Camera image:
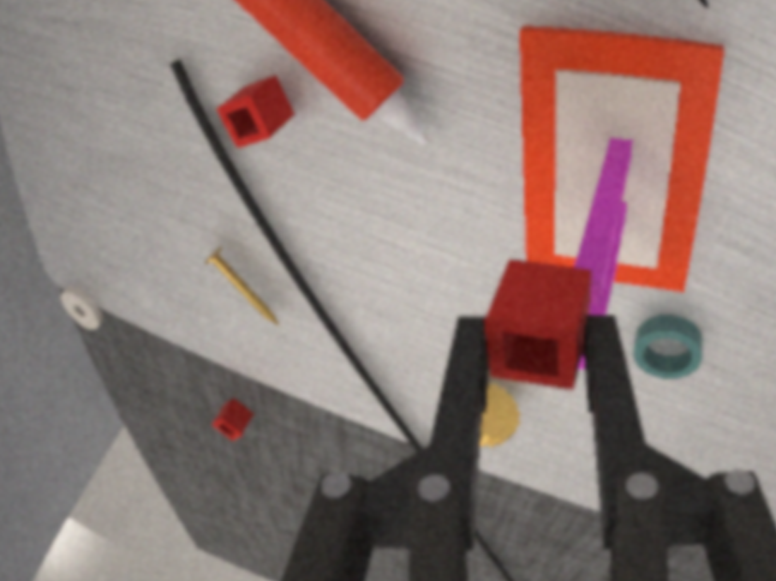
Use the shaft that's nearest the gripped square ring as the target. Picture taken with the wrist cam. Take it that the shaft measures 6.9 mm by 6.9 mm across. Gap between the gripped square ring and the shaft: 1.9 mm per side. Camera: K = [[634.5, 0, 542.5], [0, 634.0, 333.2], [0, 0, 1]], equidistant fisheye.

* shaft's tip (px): x=585, y=293
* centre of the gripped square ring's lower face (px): x=549, y=294
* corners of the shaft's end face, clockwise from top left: x=572, y=281, x=599, y=285, x=597, y=304, x=571, y=300
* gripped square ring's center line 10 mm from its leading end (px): x=539, y=327
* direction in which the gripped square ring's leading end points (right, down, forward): [0.21, -0.70, 0.68]
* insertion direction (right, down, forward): [0.21, -0.70, 0.68]
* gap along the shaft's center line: 6.7 mm
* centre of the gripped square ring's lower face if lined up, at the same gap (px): x=580, y=313
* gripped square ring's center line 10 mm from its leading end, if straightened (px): x=539, y=327
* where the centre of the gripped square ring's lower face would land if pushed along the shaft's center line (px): x=556, y=274
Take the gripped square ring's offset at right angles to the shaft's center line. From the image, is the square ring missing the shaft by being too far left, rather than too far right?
Yes
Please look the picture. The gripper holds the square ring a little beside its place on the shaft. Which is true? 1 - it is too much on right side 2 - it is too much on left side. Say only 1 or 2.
2
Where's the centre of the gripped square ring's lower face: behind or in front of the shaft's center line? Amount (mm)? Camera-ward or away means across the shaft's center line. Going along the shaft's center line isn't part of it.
3.0 mm in front
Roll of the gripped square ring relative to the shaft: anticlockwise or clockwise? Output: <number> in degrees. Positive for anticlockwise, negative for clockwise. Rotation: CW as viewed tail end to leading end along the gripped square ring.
0
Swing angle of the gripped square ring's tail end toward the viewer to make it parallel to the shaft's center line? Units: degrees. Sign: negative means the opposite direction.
0
